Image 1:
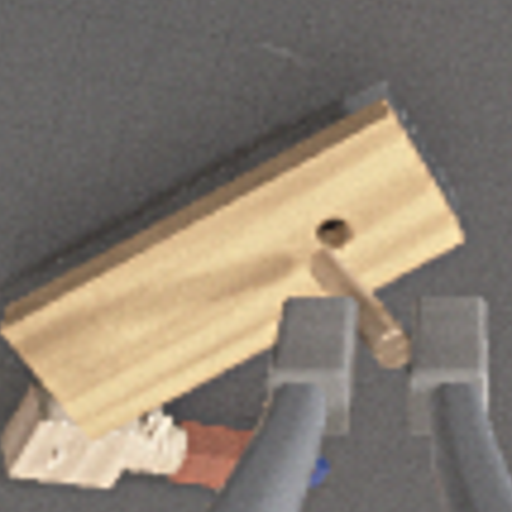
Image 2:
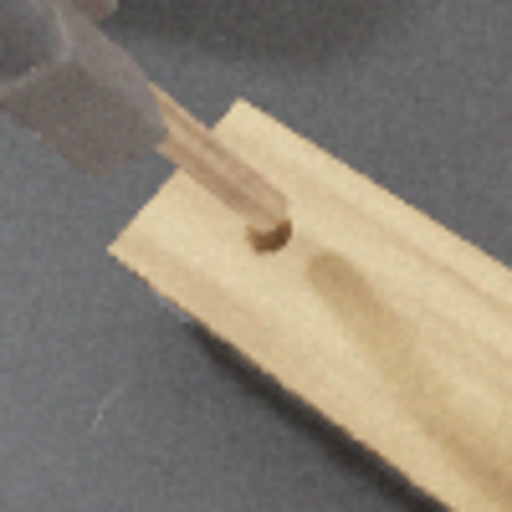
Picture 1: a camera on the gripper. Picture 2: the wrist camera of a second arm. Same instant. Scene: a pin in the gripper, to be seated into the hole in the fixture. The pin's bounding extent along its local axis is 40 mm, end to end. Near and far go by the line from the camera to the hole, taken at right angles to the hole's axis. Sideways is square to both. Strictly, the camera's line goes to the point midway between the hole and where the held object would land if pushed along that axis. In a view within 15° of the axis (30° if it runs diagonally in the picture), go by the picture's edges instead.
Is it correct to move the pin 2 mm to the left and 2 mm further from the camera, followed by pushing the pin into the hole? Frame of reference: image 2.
Not yet. Tilt the pin's rear end 6.5 degrees to the right and 12.0 degrees nearer to the camera, pivoting on its tip. Then make that move, and slide it straight in.
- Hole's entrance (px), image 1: (332, 235)
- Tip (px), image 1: (324, 264)
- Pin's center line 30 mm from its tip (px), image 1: (375, 326)
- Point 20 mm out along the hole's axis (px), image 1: (343, 297)
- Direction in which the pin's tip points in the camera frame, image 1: [-0.30, -0.33, 0.89]
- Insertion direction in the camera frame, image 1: [-0.15, -0.50, 0.85]
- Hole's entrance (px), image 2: (269, 231)
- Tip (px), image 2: (273, 213)
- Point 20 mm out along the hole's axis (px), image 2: (189, 144)
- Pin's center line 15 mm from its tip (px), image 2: (187, 143)
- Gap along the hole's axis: 5 mm
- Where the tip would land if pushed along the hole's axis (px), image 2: (290, 233)
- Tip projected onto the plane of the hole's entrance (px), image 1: (321, 250)
